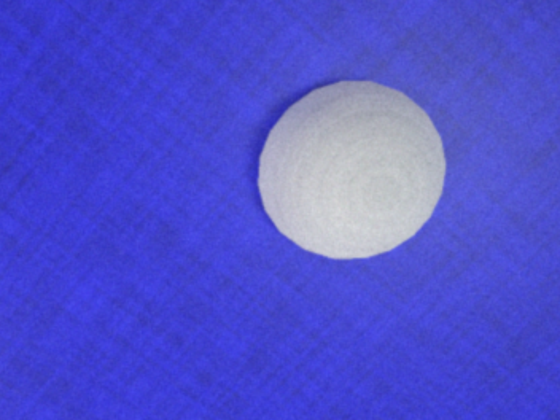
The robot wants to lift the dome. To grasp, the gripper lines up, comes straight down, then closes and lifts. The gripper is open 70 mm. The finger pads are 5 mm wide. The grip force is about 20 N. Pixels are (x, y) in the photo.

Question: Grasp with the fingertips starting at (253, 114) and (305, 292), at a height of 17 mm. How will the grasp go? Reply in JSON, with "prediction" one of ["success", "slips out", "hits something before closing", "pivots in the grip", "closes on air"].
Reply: {"prediction": "slips out"}
